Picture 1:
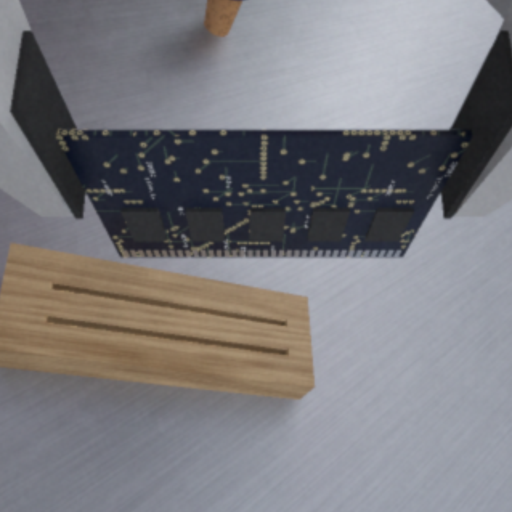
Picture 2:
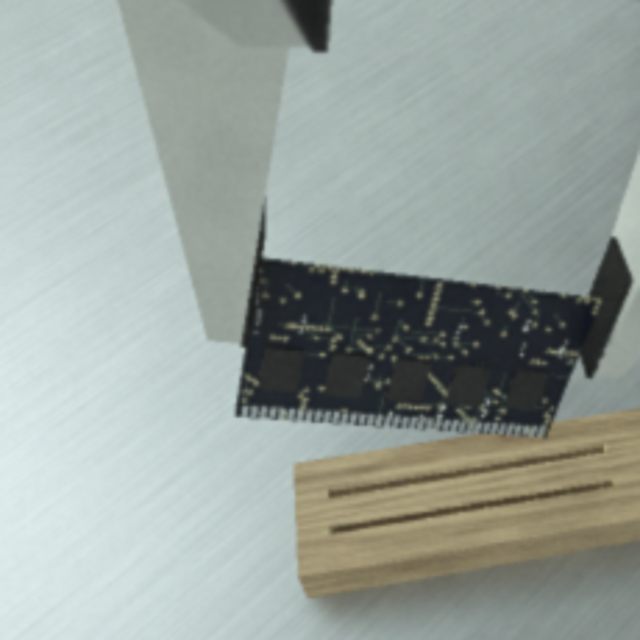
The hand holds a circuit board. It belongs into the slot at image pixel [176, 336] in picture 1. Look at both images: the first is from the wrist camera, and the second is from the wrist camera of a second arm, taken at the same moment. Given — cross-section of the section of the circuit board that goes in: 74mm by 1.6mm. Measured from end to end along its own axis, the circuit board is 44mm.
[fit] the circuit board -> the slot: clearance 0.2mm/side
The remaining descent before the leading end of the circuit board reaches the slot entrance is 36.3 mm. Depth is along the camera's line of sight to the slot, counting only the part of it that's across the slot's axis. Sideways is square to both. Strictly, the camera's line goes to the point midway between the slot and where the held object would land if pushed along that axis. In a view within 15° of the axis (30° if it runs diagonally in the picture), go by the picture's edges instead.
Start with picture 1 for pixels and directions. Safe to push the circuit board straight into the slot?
Not yet. Swing the circuit board's rear end 14.8 deg right and 16.3 deg away from the camera, pivoting on its leading end. Move the circuit board 10.6 mm left and 12.9 mm towards the camera. Then guide it straight in.
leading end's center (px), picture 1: [261, 254]
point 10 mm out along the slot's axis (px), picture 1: [183, 320]
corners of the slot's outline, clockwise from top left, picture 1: [51, 315], [283, 348], [284, 354], [50, 321]
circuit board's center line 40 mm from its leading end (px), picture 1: [264, 148]
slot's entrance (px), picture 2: [469, 470]
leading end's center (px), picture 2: [398, 426]
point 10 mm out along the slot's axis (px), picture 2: [466, 450]
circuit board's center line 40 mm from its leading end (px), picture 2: [435, 295]
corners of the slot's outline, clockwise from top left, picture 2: [334, 489], [599, 446], [601, 452], [334, 495]
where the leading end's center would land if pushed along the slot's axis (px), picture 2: [417, 504]
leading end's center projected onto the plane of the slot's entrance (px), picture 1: [222, 321]

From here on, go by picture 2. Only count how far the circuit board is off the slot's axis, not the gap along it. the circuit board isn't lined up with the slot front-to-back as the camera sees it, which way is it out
forward, toward the camera

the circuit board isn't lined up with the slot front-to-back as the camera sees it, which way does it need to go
back, away from the camera
